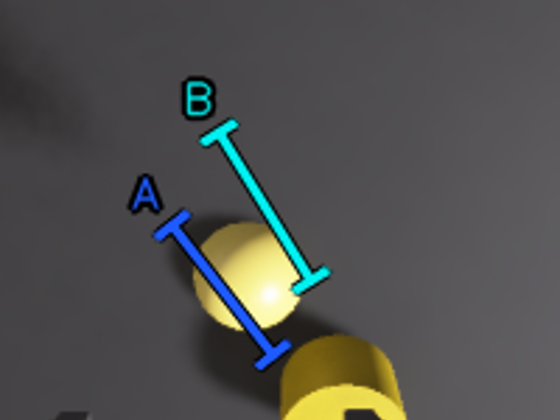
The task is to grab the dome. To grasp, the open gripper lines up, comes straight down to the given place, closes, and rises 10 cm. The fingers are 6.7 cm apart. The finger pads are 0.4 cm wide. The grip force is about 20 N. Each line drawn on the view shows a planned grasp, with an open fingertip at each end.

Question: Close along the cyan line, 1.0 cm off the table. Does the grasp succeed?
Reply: No.
